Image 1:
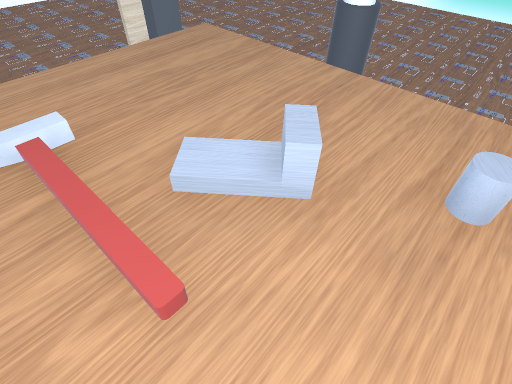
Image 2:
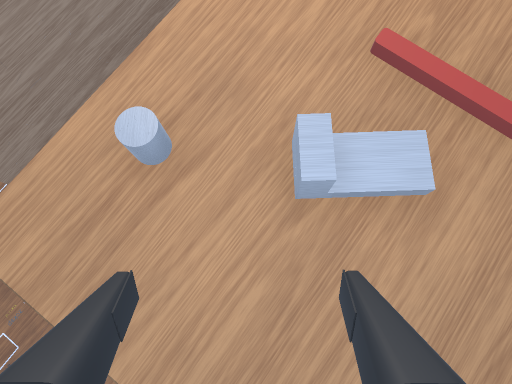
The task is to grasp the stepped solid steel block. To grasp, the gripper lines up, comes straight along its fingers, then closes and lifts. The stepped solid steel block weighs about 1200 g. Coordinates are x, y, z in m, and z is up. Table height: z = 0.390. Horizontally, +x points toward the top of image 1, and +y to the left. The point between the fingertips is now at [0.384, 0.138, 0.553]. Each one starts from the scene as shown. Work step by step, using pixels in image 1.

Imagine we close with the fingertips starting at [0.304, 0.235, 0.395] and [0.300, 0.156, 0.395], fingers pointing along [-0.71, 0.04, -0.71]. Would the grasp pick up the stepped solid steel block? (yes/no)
Open fingertips: [250, 161] and [337, 165]
Their height above the table: 0.005 m
Way in: a finger hits the stepped solid steel block at [251, 140].
Answer: no

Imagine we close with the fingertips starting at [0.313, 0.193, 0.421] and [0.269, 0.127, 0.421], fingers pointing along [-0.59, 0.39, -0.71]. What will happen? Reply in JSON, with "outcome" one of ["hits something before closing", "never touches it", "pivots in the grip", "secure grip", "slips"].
Open fingertips: [300, 131] and [390, 165]
Their height above the table: 0.031 m
Way in: a finger hits the stepped solid steel block at [303, 117].
Answer: {"outcome": "hits something before closing"}
